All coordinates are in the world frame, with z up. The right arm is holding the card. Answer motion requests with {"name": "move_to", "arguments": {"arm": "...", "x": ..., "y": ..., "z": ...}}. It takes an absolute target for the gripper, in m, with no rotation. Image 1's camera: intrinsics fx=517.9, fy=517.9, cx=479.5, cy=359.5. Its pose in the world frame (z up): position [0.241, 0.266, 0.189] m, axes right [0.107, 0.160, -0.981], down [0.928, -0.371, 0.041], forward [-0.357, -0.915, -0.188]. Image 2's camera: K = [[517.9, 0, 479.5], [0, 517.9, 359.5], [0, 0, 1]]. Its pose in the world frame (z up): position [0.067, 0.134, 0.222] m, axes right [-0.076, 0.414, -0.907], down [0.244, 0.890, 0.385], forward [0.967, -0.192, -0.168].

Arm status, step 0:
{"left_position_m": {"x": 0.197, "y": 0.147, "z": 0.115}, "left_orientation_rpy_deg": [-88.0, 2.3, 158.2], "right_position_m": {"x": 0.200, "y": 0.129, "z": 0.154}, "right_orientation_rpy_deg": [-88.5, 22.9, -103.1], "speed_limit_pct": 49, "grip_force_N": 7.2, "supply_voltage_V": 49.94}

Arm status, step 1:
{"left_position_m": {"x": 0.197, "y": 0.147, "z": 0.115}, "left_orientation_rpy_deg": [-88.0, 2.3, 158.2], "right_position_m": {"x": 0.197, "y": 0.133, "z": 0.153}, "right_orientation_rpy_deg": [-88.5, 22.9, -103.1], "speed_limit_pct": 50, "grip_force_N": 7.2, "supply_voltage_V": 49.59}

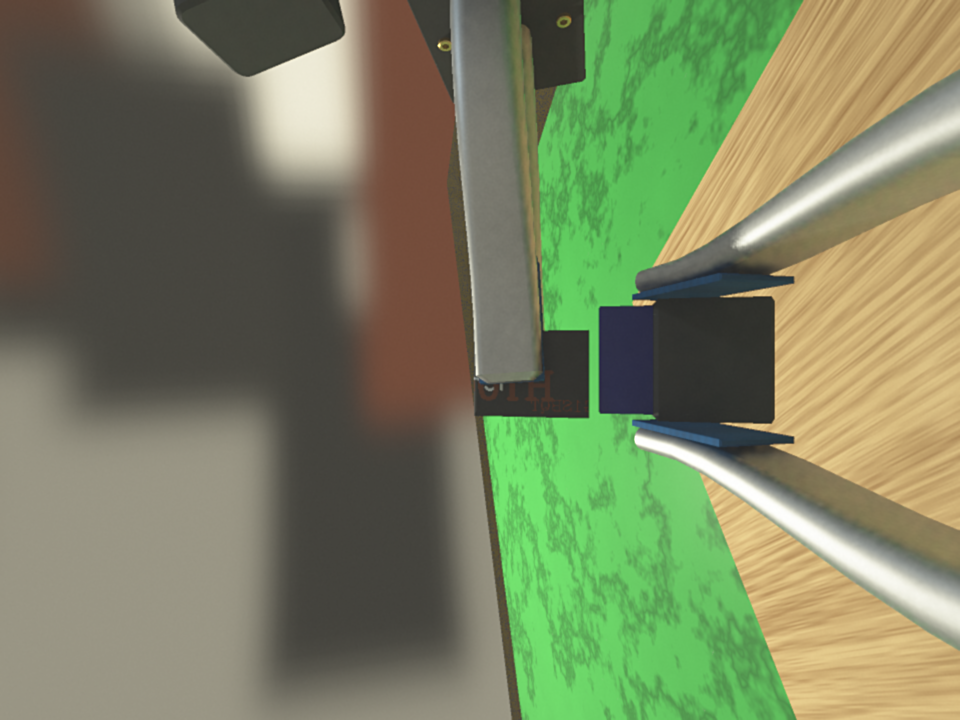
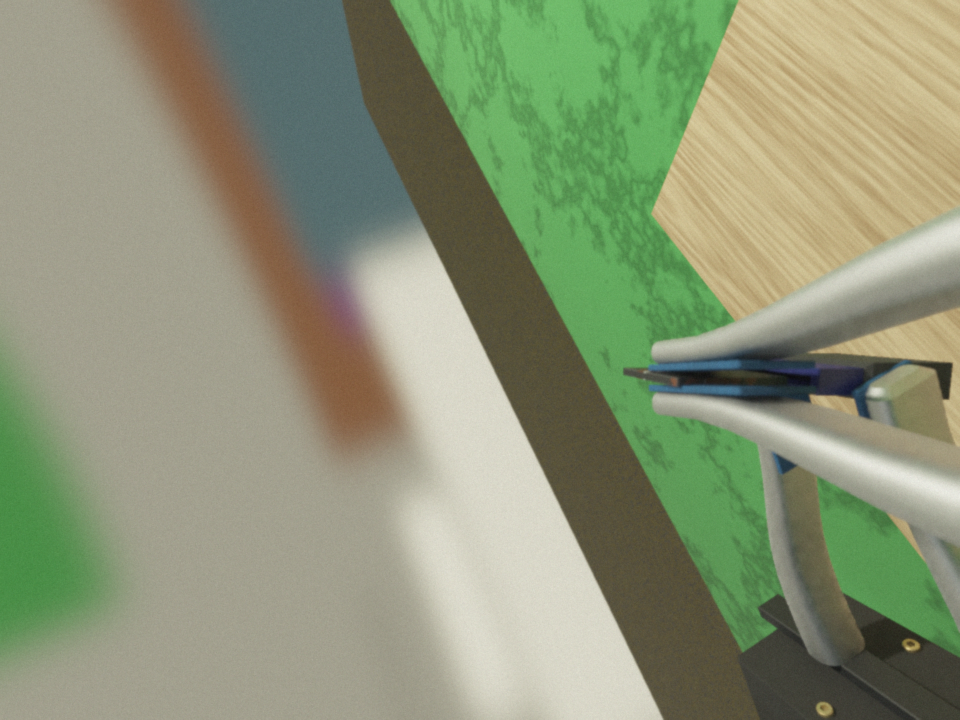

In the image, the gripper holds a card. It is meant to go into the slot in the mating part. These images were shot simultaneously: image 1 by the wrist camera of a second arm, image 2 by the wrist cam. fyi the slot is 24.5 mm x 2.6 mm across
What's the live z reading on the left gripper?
0.115 m

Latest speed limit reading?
50%
